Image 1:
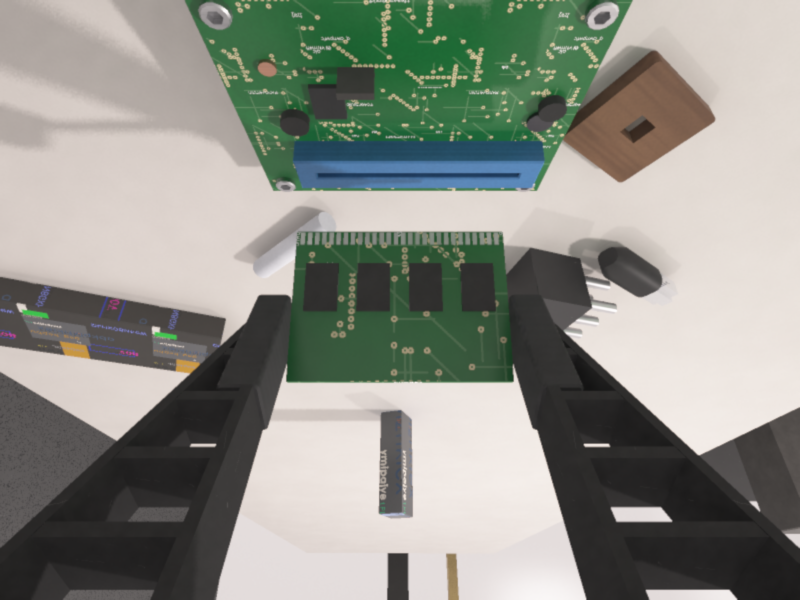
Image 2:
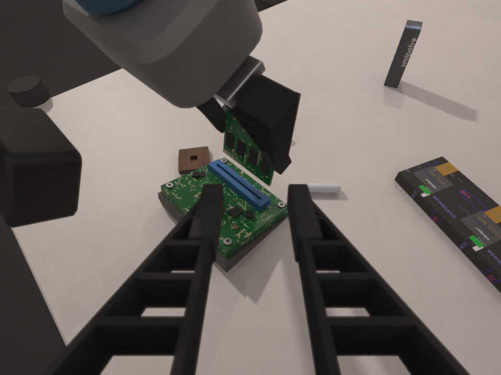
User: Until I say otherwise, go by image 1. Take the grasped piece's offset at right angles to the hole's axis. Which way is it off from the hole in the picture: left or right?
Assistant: Left
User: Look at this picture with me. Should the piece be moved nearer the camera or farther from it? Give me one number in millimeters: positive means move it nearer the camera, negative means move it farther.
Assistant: +1.8 mm
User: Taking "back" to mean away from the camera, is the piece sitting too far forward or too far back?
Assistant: too far back
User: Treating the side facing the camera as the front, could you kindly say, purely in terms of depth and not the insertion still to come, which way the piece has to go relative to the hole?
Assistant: Toward the front
